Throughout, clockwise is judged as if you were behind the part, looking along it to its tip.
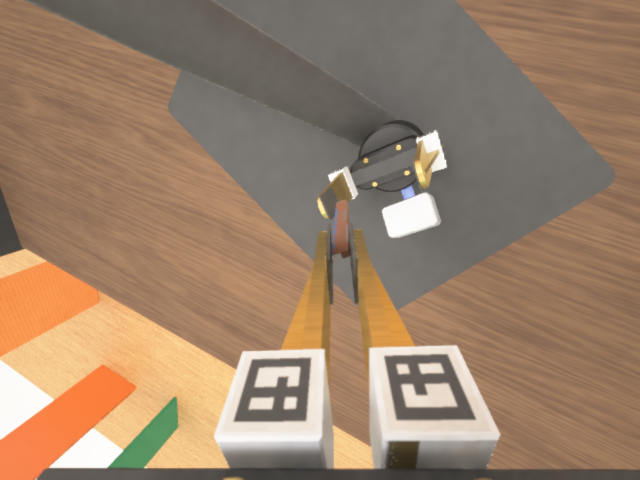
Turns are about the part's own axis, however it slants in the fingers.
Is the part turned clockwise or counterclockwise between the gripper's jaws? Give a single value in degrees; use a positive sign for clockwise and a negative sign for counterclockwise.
-19
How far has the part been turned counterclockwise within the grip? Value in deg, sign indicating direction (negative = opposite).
19
